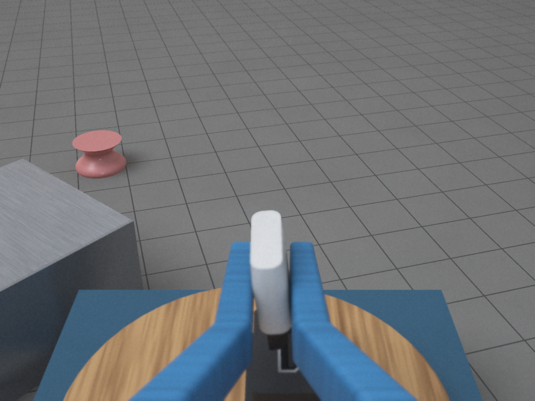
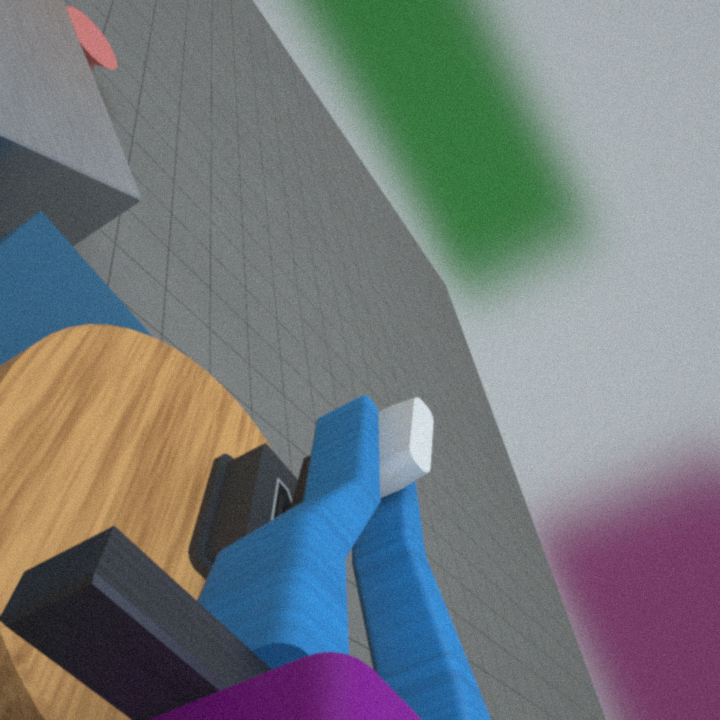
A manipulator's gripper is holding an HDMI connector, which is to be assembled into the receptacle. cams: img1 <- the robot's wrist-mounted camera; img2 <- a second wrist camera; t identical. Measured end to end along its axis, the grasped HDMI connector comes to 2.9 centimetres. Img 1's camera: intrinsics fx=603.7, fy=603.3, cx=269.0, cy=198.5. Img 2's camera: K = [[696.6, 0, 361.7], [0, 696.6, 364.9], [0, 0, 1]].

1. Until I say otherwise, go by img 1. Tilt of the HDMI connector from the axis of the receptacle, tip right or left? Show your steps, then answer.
Tip at (278, 325)
20 mm back along its center line: (270, 268)
If it were straight, that would be at (279, 259)
The difference has a component of 8.4 px left
At about 4.54 px/mm, that's 8.4 / 4.54 = 1.9 mm
Its tail end leans asin(1.9 / 20) = 5° that way, so its tip points right
=> right
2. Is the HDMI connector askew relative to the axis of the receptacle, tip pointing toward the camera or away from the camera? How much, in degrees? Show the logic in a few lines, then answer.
If it were straight, the HDMI connector would be seen about 47° from end-on
It's seen about 38° from end-on
Its tail end leans 47 - 38 = 9° toward the camera, so its tip points away from the camera
=> 9° away
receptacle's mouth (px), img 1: (290, 347)
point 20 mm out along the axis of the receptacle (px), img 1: (292, 284)
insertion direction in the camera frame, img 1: [0.00, 0.85, 0.52]
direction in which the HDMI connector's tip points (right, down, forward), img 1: [0.10, 0.76, 0.64]
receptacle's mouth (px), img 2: (282, 512)
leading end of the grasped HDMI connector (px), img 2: (303, 489)
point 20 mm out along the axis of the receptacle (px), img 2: (364, 473)
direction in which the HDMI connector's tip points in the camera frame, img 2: [-0.79, 0.43, 0.44]
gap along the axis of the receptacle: 7.3 mm
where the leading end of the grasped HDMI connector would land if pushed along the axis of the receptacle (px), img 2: (273, 503)
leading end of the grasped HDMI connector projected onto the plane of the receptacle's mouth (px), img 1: (278, 348)
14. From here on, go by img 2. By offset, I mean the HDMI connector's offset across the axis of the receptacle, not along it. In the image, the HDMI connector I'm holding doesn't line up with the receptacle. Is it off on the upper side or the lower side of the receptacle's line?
upper
